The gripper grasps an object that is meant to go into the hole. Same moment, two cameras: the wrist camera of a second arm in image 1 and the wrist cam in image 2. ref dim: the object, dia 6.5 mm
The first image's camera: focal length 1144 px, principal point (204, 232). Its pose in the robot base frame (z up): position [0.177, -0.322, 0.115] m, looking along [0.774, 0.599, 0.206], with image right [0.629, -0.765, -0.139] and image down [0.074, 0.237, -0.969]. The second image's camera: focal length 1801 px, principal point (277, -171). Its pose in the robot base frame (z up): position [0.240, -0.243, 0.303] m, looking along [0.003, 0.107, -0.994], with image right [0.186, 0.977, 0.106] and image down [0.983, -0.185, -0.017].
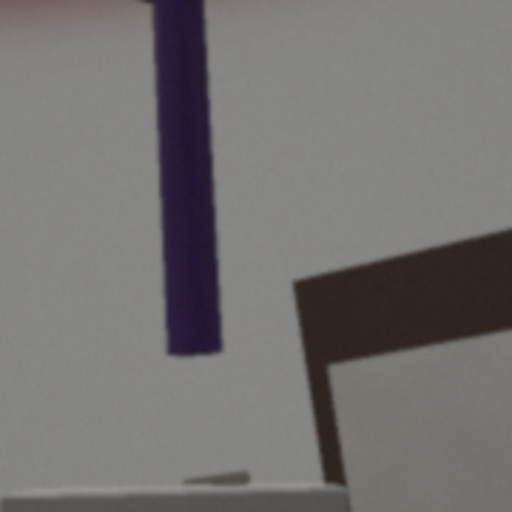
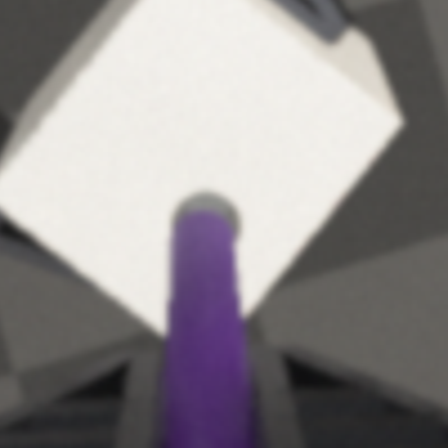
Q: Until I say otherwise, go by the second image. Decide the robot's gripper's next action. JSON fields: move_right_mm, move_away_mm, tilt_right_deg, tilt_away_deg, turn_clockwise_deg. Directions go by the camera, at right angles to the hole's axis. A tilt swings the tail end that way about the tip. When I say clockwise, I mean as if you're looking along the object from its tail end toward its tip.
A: {"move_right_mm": 0.3, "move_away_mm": 2.7, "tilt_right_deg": -1, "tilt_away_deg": 1, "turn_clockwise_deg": 0}
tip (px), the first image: (195, 353)
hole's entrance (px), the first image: (215, 486)
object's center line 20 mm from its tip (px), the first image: (186, 183)
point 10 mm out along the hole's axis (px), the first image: (213, 396)
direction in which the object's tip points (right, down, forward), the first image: [0.05, 0.98, -0.21]
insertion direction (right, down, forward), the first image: [0.02, 0.98, -0.20]
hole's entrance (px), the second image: (205, 226)
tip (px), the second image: (202, 243)
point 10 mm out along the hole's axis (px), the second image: (204, 255)
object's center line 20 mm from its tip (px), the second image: (204, 309)
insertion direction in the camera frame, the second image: [-0.03, -0.07, 1.00]
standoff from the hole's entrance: 14.9 mm
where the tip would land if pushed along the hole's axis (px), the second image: (204, 200)
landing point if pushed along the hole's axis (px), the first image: (197, 486)
